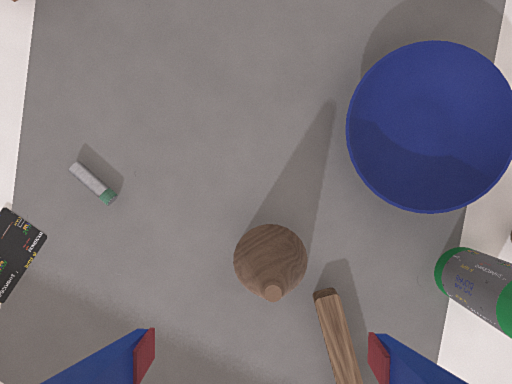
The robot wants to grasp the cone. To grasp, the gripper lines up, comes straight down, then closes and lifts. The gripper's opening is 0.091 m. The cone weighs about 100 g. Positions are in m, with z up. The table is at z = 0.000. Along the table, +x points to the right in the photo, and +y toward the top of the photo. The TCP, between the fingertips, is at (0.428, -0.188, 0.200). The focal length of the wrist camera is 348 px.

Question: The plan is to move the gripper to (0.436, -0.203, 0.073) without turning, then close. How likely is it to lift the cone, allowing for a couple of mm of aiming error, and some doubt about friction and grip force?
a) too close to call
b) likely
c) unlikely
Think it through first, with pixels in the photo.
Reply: Open fingertips: (215, 283) and (329, 285)
Their height above the table: 0.073 m
Way in: clear.
The fingers overlap it by 0.022 m from their tips.
Width at the pads: 0.026 m
Once gripped, the pads press on it about 20° from head-on.
Weight: about 100 g
Center of mass: (270, 268), 0.000 m horizontally from the middle of where it's gripped
The pads can hold that.
Answer: b

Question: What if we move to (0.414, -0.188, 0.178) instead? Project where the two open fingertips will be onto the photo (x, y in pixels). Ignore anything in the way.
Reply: (141, 320) and (325, 323)

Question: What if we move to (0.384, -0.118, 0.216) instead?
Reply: (23, 181) and (265, 184)
